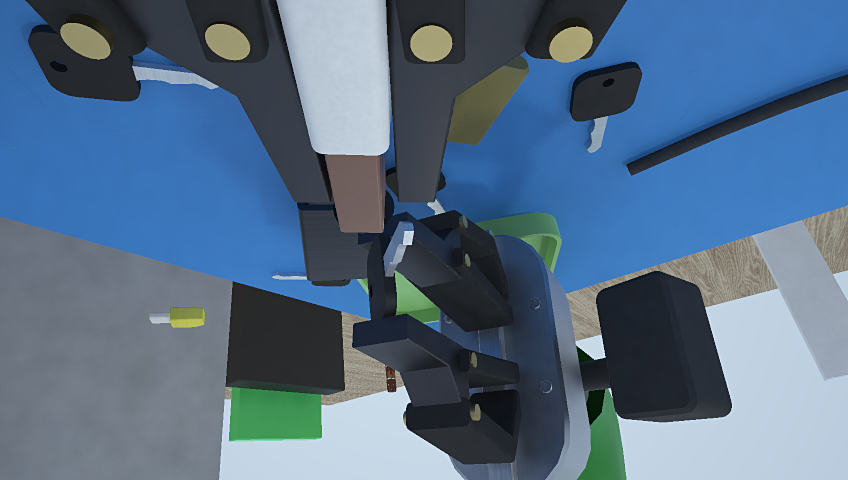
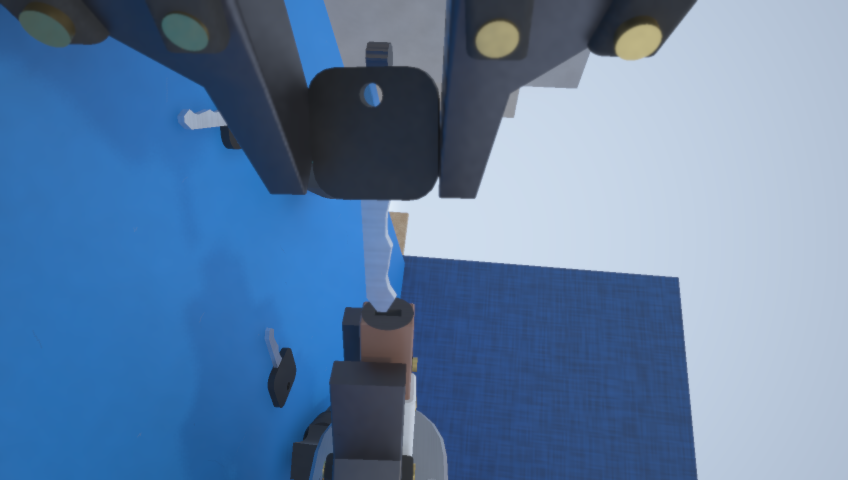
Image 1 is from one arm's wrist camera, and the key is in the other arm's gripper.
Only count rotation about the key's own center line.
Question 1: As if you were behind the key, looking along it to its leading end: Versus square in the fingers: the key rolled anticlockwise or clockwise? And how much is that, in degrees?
clockwise, 7.1°
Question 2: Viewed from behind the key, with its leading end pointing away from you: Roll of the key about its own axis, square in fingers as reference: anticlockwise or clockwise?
clockwise
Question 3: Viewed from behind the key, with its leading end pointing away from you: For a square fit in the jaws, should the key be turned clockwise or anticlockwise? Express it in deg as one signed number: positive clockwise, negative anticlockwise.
-7.1
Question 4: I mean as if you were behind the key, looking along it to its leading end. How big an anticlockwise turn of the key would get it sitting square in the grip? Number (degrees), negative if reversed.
7.1
